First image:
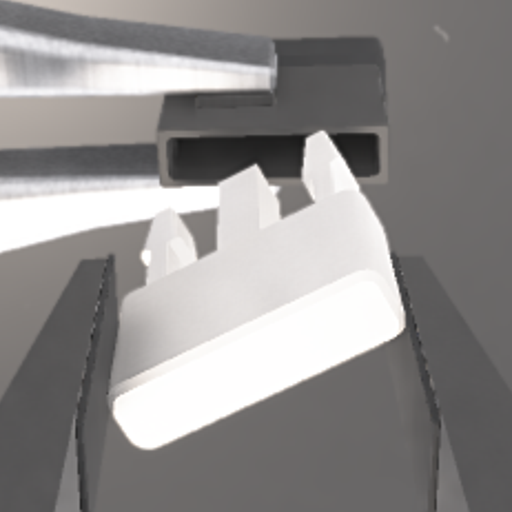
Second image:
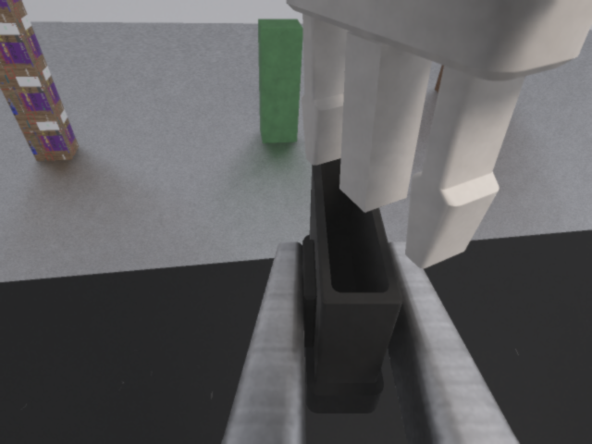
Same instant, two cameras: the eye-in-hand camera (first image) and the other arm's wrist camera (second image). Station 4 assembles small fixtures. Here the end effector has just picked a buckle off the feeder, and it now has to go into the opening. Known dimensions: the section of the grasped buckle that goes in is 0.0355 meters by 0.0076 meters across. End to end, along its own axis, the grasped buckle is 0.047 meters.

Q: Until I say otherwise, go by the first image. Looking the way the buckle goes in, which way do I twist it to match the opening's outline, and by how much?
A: Clockwise, 26°
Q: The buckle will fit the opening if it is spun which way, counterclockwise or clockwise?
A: clockwise
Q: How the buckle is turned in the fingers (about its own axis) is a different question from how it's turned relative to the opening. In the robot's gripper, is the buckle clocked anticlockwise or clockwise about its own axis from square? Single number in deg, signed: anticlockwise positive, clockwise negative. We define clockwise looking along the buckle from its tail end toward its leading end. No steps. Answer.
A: 28
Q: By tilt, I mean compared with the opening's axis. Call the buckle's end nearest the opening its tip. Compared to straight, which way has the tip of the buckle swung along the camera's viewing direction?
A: Away from the camera
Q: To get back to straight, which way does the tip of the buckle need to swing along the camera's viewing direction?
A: Toward the camera
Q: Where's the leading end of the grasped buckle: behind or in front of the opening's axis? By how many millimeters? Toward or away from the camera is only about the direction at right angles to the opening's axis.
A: 3.0 mm behind
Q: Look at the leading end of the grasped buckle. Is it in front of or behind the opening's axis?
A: behind
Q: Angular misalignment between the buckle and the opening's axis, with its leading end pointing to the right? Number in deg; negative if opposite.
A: -3
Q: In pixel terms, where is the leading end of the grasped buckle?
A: x=248, y=190
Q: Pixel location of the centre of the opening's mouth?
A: x=273, y=157
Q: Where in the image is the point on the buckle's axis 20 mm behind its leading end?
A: x=250, y=253
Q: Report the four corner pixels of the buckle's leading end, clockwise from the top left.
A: x=153, y=214, x=323, y=129, x=345, y=167, x=175, y=249
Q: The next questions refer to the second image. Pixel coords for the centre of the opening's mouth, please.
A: x=348, y=209
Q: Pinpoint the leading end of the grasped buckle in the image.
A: x=371, y=195
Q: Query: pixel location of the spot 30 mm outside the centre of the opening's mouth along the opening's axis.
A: x=371, y=24
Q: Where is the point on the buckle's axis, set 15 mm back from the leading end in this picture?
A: x=382, y=102
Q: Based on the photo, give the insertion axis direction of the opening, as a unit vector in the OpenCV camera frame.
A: [0.00, 0.74, 0.67]
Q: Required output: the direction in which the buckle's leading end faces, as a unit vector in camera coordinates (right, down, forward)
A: [0.04, 0.77, 0.64]
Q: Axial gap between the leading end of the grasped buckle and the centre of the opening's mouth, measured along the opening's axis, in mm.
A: 6.4 mm
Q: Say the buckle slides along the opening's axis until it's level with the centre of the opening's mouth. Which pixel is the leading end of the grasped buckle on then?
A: x=366, y=225
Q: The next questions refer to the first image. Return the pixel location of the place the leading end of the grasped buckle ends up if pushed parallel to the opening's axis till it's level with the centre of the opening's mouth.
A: x=249, y=171
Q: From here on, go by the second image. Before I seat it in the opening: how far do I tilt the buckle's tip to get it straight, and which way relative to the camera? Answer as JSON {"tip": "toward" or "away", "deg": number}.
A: {"tip": "away", "deg": 2}
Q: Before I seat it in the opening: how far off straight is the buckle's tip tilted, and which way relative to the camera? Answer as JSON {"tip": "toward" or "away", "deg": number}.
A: {"tip": "toward", "deg": 2}
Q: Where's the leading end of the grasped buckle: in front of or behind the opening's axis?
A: in front
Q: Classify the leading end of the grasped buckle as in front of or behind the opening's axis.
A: in front
